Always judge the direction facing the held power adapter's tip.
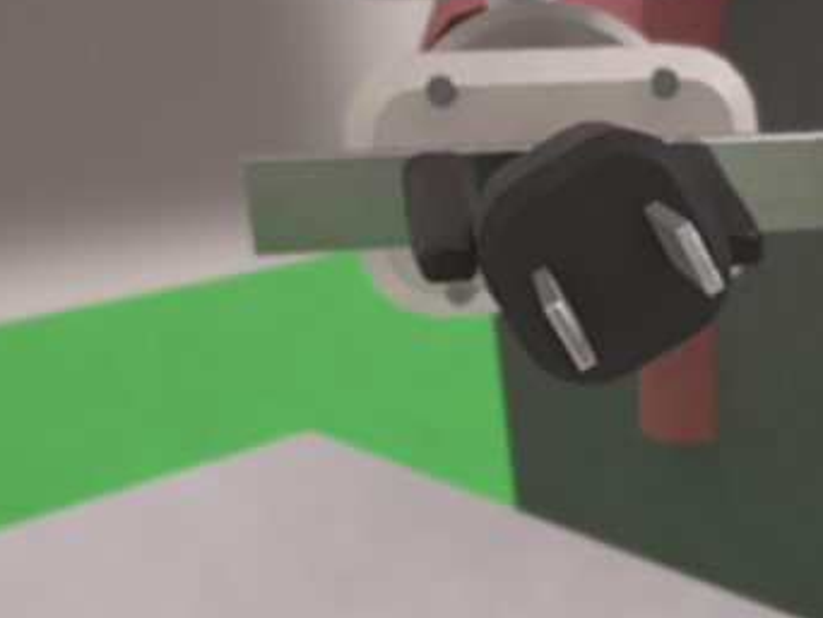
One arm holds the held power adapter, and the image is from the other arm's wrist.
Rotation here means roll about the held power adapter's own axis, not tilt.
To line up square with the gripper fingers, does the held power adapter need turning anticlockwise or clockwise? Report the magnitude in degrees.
Clockwise, 27°
